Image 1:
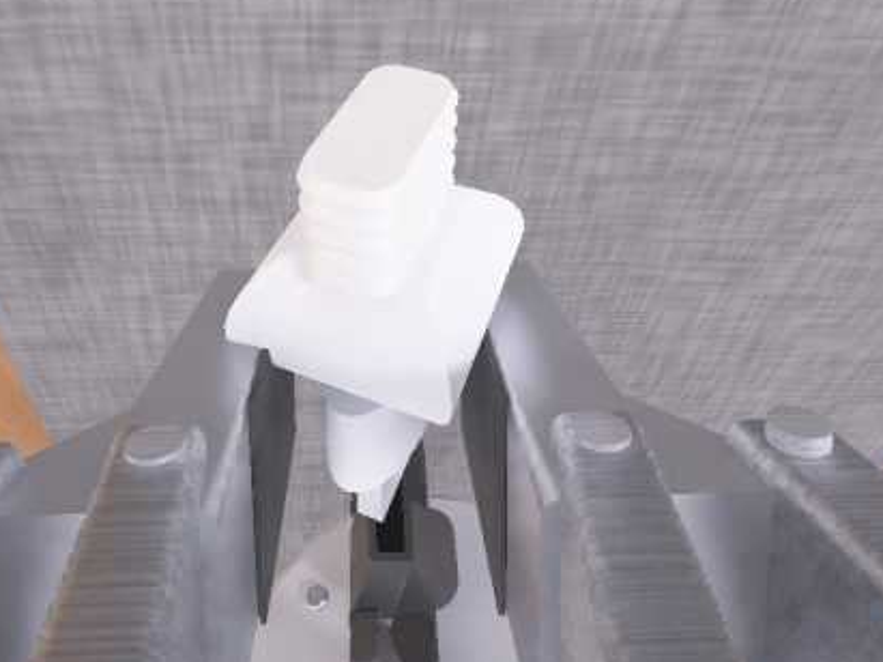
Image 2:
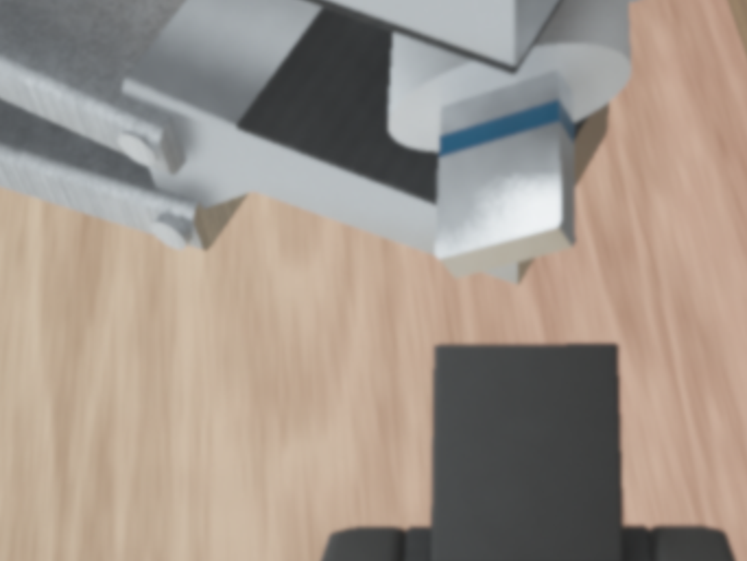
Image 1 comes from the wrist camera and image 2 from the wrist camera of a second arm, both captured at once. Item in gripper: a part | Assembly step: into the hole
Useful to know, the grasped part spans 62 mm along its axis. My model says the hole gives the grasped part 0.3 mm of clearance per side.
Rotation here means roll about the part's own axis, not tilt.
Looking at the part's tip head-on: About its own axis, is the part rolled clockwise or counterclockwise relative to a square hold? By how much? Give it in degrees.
counterclockwise, 24°
